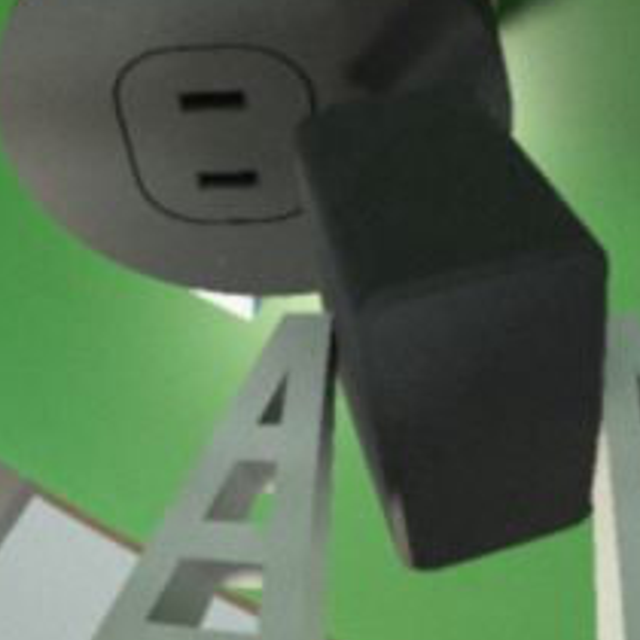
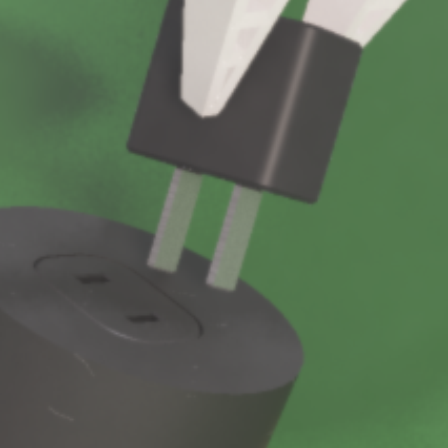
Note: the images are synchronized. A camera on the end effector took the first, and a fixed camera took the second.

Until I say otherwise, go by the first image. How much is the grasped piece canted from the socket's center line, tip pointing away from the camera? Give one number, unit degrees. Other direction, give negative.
18
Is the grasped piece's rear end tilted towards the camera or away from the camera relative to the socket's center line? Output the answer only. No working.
Towards
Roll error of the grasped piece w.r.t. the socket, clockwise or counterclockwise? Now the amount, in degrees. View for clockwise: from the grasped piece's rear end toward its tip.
3 degrees counterclockwise
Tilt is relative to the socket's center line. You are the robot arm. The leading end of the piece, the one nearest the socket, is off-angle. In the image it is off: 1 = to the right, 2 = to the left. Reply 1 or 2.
2
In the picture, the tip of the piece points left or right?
left
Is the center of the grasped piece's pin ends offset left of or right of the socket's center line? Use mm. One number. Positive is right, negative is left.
16
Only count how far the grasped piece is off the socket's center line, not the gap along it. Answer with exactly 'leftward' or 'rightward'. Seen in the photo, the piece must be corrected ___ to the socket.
leftward
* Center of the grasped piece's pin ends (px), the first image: (359,153)
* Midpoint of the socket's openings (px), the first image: (221,142)
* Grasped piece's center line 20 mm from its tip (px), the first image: (406,251)
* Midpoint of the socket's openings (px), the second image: (118,297)
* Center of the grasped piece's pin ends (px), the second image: (189,279)
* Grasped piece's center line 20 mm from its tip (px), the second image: (223,164)
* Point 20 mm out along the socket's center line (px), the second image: (160,189)
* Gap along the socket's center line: 3 mm
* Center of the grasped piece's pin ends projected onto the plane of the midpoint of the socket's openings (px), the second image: (184,292)
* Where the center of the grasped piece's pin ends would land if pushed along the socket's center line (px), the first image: (359,138)
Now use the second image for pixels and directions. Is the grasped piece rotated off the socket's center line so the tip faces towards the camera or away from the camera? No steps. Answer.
Towards
